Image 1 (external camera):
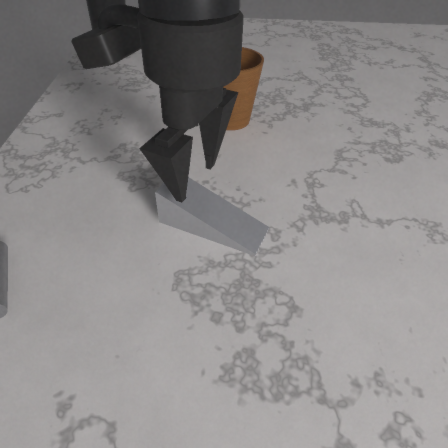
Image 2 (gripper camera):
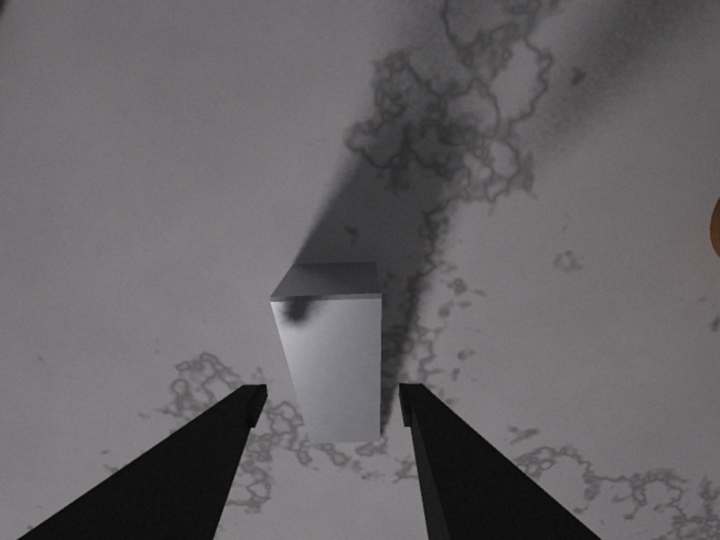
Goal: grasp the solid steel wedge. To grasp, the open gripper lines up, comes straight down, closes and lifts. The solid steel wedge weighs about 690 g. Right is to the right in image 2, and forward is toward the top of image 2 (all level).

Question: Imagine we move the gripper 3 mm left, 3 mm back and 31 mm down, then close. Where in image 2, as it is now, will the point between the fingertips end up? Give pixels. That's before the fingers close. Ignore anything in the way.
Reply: (332, 348)

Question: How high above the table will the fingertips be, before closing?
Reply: 16 mm

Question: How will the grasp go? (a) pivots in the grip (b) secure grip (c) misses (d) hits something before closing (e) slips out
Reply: b
